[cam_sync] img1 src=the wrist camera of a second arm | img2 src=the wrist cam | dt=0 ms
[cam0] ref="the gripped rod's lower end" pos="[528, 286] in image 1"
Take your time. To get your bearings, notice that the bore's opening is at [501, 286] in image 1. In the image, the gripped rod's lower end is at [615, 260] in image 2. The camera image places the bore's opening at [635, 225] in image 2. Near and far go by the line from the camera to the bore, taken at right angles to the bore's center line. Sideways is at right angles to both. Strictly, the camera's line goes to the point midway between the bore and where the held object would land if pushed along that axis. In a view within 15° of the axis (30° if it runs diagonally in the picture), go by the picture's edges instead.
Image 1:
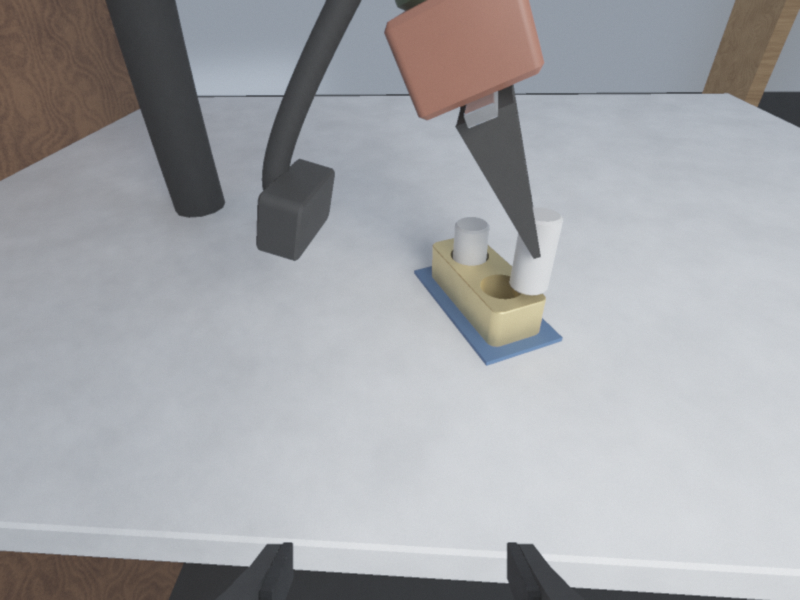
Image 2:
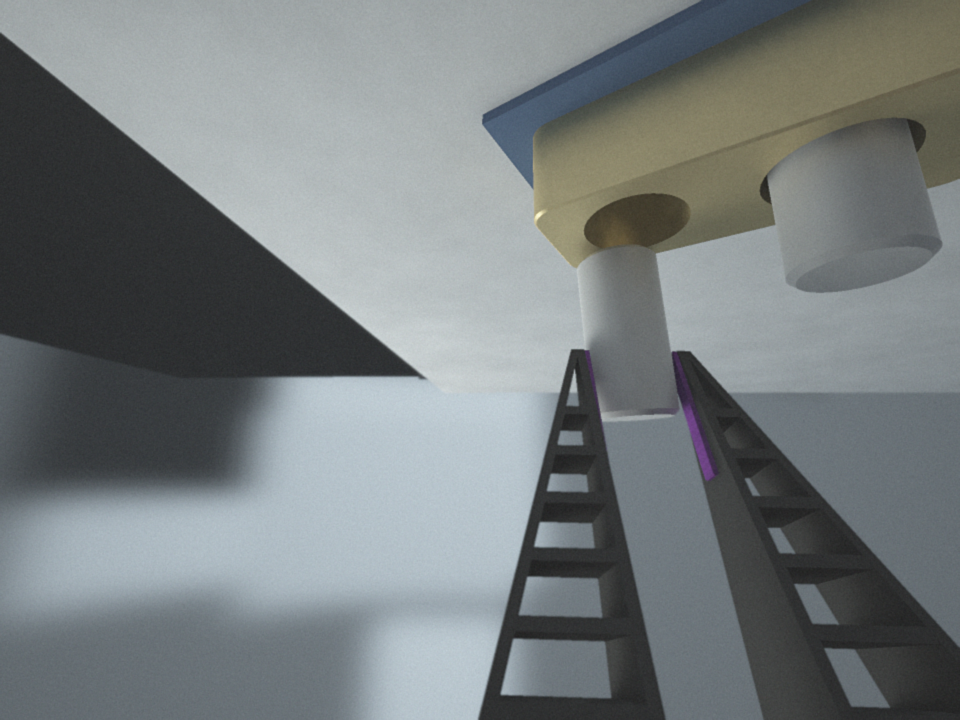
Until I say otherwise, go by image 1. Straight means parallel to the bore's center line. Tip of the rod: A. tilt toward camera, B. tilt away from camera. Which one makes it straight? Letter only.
B

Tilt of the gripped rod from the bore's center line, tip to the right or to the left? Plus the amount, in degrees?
Left, 1°
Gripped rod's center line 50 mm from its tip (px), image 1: [541, 217]
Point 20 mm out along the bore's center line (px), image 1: [505, 261]
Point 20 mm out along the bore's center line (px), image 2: [640, 288]
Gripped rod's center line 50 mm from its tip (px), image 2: [634, 411]
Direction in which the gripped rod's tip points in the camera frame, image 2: [-0.04, -0.97, 0.23]
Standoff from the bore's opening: 2.3 mm
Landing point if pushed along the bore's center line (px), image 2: [614, 254]
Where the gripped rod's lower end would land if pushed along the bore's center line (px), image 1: [527, 289]

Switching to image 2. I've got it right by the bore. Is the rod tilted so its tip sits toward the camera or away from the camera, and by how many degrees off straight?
Tip toward the camera, 2°

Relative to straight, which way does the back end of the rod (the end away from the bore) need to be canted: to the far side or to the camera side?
Camera side

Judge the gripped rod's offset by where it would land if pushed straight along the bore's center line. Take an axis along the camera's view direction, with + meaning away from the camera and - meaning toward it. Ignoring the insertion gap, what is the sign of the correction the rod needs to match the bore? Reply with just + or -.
-

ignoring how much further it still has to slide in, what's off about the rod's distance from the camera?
it's too far
